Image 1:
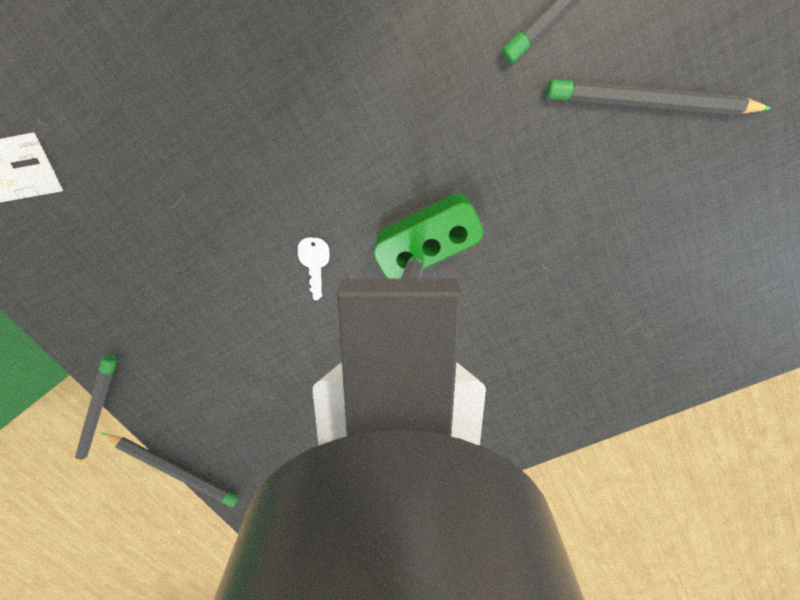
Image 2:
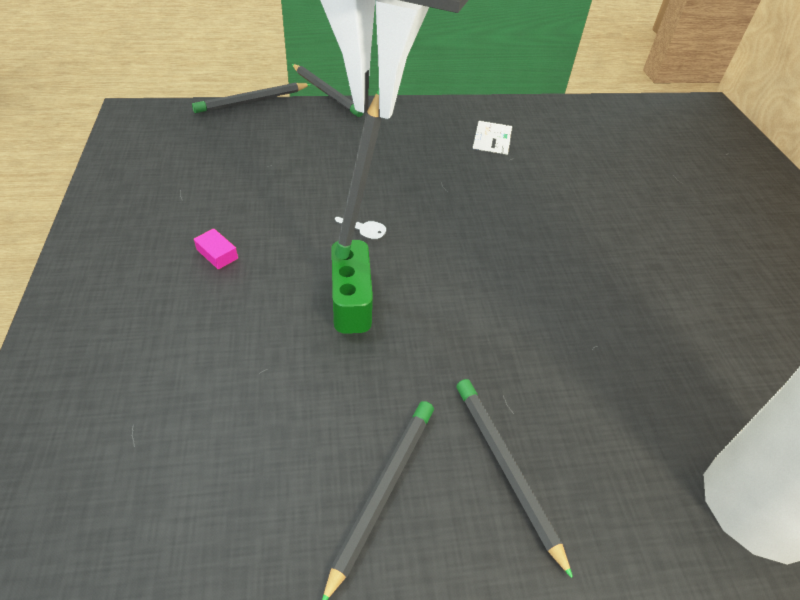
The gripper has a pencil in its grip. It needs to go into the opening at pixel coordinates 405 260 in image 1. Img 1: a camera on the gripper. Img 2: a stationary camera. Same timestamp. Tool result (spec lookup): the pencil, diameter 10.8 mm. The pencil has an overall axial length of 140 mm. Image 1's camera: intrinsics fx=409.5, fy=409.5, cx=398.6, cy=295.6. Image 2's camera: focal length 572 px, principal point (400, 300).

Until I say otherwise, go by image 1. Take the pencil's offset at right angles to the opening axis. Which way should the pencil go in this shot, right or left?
It should go left.
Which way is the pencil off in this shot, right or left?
It's off to the right.
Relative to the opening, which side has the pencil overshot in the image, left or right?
Right
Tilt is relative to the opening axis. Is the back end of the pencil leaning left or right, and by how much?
Left, 5°
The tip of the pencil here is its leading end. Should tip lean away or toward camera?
toward
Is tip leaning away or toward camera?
away
